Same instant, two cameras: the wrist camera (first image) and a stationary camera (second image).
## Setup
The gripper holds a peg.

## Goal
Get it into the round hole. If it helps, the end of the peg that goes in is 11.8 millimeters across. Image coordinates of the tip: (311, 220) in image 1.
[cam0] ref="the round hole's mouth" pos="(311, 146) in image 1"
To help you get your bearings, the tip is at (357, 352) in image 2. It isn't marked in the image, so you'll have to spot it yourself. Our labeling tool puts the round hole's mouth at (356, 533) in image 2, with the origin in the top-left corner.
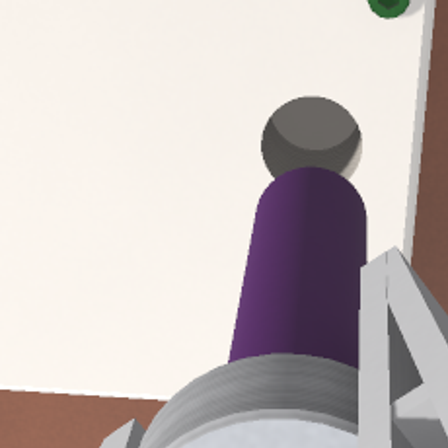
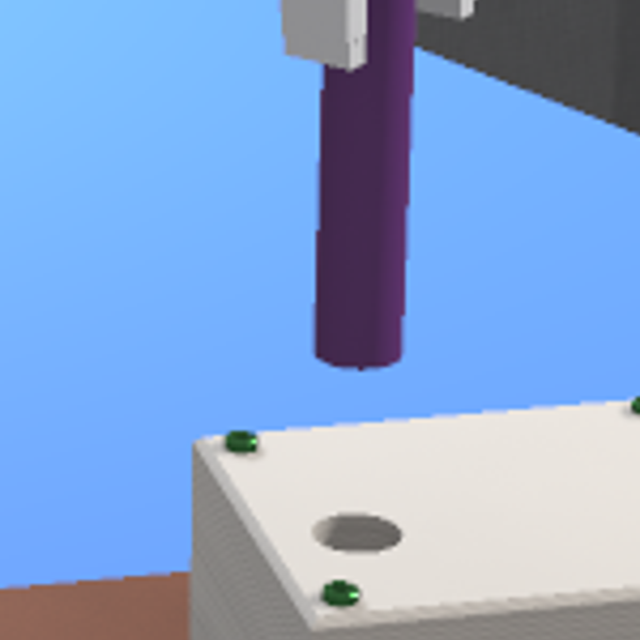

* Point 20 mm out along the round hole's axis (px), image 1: (306, 198)
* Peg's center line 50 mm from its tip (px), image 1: (293, 436)
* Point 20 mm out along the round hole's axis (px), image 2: (361, 397)
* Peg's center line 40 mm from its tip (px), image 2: (367, 68)
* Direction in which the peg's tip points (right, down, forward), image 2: [0.03, 0.93, 0.37]
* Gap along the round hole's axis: 26.5 mm
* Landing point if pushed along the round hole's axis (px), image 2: (351, 532)
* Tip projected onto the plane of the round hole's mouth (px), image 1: (317, 148)

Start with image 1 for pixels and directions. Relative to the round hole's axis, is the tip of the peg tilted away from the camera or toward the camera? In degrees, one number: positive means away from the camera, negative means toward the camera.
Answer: 0

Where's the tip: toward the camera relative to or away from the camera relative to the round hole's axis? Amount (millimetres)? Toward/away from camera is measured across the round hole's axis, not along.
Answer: Away, 0.3 mm

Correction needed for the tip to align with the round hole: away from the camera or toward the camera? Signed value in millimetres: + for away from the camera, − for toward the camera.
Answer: -0.3

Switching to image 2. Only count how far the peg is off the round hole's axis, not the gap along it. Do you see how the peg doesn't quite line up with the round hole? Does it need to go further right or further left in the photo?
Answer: It needs to go further right.

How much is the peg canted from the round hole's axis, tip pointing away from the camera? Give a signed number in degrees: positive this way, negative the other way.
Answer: 0
